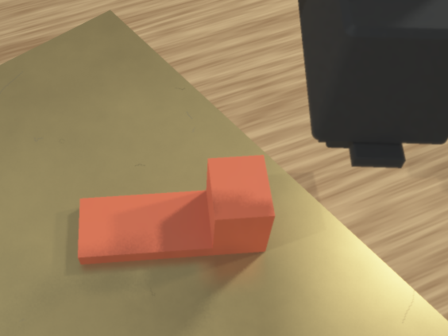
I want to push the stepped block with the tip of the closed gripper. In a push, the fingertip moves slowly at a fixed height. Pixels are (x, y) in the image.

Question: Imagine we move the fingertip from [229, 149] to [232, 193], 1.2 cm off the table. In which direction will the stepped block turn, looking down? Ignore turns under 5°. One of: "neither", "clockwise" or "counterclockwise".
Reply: clockwise
